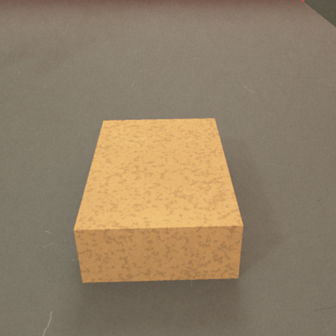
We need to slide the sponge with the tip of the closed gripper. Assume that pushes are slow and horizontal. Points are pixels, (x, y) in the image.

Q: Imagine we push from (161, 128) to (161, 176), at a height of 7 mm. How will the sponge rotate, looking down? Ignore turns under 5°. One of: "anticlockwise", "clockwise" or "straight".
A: straight
